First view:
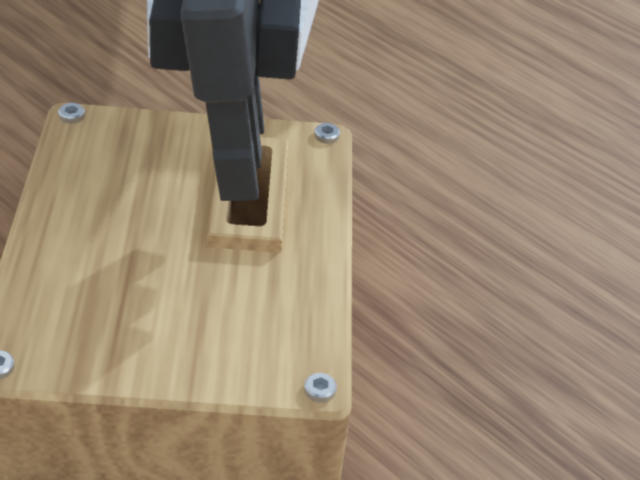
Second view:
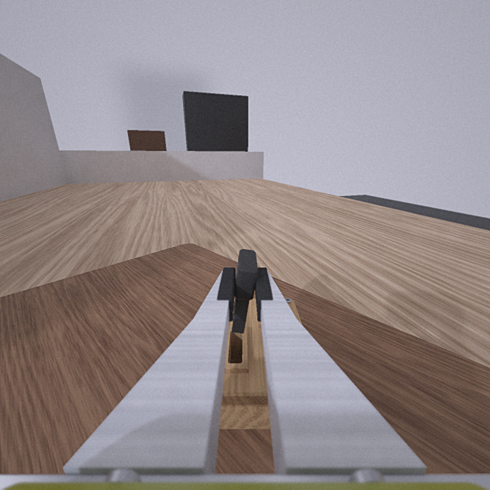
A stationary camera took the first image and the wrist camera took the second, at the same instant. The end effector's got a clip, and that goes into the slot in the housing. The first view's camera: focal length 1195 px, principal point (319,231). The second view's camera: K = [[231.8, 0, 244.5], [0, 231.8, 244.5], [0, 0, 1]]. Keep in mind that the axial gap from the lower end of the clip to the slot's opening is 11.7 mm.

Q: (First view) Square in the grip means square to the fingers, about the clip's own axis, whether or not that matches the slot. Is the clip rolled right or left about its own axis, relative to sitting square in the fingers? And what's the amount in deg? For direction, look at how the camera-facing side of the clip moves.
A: 0°
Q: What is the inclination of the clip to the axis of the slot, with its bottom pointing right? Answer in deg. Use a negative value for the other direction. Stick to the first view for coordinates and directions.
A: 8
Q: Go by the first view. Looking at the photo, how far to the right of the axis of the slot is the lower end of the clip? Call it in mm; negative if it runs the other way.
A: -2
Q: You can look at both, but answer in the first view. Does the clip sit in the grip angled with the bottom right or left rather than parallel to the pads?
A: right
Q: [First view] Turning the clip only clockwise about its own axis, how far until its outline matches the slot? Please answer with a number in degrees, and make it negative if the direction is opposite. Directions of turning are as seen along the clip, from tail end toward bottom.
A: 0
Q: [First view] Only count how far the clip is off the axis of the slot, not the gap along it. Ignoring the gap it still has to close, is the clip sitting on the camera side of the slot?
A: Yes
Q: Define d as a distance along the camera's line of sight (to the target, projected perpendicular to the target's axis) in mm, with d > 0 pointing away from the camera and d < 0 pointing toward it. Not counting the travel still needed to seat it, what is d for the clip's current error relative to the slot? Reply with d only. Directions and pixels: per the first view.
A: -8
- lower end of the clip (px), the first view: (243,162)
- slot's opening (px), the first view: (249,183)
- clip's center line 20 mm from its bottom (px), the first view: (231,73)
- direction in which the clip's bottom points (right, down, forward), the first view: [0.06, 0.74, 0.67]
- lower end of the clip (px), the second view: (238,320)
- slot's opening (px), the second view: (235,345)
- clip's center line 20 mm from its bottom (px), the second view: (242,291)
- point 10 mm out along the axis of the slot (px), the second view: (235,331)
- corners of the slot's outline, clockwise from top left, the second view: (230,330), (242,330), (242,363), (227,363)
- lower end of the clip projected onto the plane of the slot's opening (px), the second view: (238,335)
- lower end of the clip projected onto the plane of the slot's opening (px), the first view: (240,209)
